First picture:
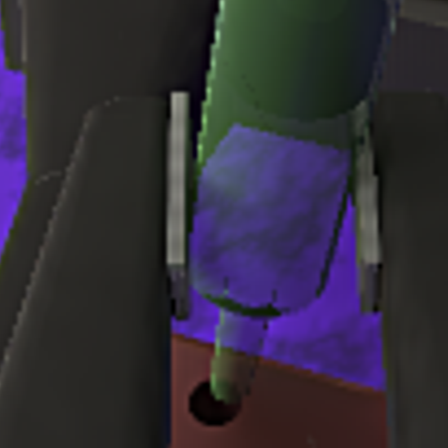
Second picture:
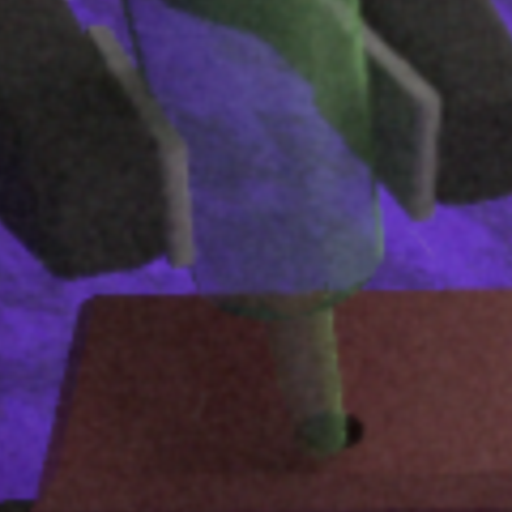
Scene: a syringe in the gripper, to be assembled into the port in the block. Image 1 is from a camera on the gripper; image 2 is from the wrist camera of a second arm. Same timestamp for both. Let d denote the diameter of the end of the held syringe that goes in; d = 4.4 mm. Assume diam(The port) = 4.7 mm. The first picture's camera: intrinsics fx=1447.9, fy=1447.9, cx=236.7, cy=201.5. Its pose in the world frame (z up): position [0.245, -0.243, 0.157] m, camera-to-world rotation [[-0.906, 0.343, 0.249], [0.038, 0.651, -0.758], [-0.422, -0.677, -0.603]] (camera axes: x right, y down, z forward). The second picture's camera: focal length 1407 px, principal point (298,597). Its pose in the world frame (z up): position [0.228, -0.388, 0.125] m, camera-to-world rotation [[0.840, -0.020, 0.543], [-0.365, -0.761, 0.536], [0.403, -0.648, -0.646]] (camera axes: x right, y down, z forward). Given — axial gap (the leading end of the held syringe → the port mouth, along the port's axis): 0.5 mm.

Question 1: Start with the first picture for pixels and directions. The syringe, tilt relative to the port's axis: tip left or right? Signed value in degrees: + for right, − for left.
-10
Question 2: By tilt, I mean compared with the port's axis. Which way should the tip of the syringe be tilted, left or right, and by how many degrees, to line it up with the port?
Right, 10 degrees
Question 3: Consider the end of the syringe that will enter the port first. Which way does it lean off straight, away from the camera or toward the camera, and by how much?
Toward the camera, 7°
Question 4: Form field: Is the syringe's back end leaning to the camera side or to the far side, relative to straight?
The back end leans 7° to the far side.
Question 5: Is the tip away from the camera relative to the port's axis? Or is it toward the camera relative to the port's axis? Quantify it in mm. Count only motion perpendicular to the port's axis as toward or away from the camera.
Away, 1 mm
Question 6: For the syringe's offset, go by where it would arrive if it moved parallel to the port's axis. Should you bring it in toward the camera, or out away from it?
In toward the camera
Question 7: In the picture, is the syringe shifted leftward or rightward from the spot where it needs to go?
It's shifted rightward.
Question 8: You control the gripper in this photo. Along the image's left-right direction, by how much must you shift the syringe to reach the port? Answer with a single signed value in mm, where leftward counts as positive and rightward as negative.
+1 mm
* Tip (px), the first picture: (230,386)
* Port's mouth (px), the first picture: (215,402)
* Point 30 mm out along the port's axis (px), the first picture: (193,190)
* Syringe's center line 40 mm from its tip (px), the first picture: (304,25)
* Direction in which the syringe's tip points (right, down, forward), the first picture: [-0.13, 0.70, 0.70]
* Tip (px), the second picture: (320,439)
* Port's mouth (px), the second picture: (332,430)
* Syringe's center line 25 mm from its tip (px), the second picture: (263,125)
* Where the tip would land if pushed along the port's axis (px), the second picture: (320,445)
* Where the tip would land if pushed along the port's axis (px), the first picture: (230,389)
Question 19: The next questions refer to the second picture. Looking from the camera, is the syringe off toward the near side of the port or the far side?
Near side
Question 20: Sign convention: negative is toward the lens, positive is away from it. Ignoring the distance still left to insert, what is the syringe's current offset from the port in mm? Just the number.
-2
